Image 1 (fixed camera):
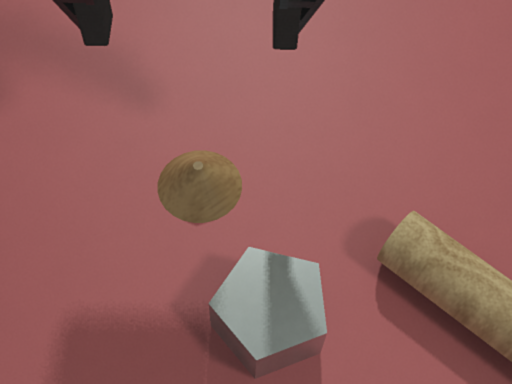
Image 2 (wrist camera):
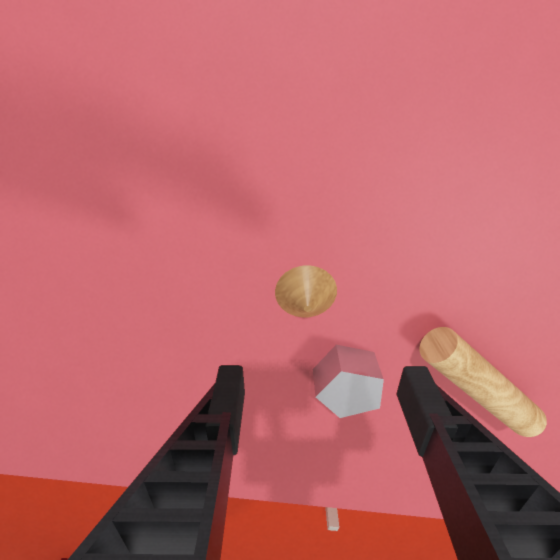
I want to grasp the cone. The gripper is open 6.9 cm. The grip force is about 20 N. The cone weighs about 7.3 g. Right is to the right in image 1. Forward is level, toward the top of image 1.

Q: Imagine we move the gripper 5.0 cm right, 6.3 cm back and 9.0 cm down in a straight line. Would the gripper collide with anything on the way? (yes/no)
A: yes
